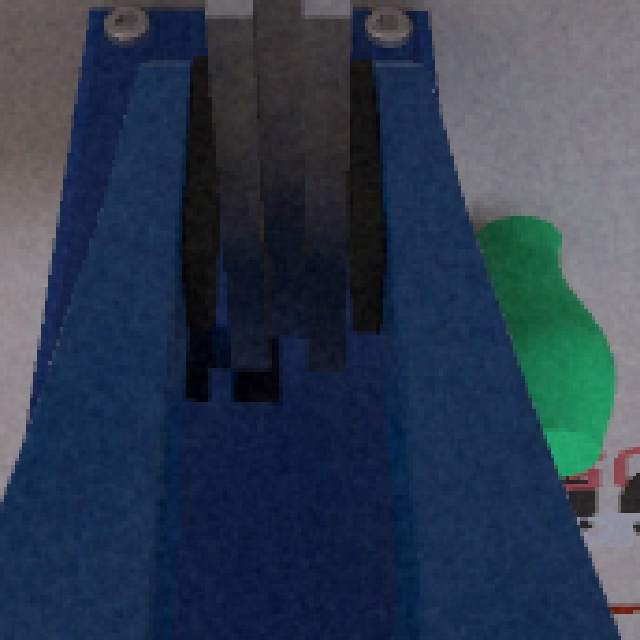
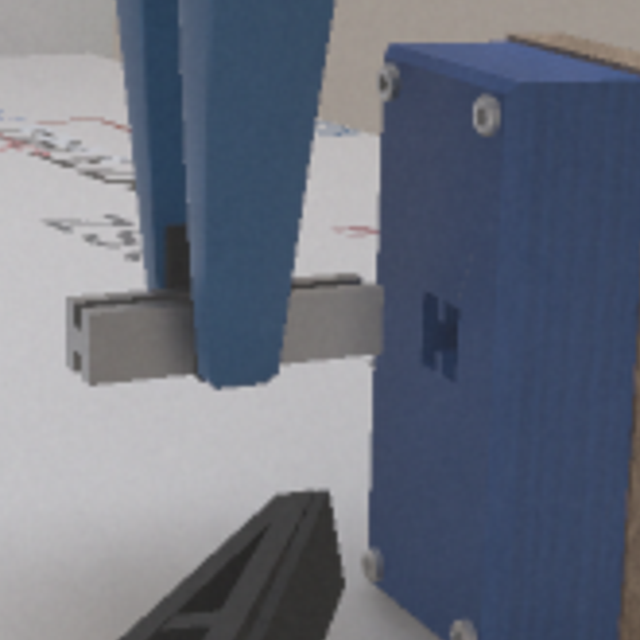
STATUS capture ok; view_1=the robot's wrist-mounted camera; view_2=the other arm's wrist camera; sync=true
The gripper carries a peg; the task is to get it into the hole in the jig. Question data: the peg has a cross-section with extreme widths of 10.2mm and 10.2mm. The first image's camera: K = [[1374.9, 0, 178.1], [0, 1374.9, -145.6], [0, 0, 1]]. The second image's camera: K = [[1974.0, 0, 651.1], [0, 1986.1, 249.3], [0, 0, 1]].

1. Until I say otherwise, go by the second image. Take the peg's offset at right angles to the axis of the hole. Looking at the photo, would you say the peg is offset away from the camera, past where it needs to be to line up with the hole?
Yes
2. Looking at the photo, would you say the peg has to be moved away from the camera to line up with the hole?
No
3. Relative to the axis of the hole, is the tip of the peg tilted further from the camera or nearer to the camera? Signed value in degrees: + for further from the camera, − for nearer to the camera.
1
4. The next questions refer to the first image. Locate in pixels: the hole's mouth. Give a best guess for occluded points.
(221, 346)
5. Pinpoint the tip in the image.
(288, 320)
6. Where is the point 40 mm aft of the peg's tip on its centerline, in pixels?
(279, 11)
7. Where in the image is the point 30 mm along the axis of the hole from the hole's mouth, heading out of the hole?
(211, 147)
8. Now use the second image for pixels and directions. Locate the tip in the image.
(367, 312)
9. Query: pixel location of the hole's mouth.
(439, 336)
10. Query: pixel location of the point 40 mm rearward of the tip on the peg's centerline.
(109, 337)
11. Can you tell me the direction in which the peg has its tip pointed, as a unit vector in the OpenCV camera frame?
[0.83, -0.07, 0.56]
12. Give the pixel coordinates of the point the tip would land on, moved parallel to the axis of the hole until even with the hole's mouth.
(421, 307)
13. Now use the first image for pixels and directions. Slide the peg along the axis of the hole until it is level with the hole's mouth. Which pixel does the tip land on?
(288, 375)
